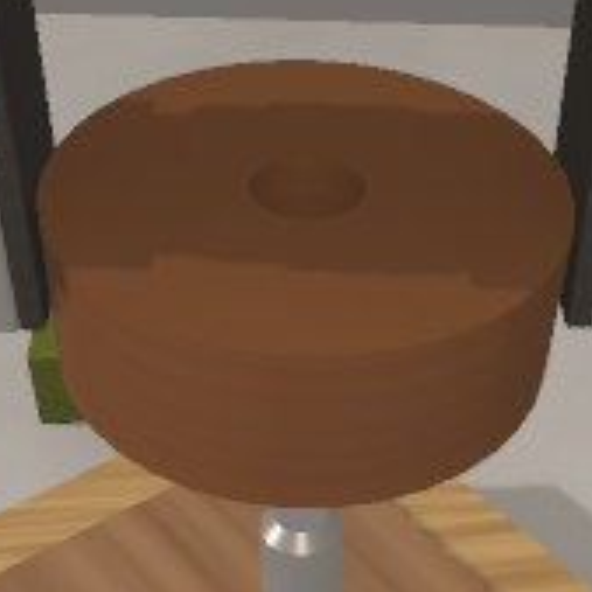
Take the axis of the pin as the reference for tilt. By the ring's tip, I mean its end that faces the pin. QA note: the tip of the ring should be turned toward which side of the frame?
Right
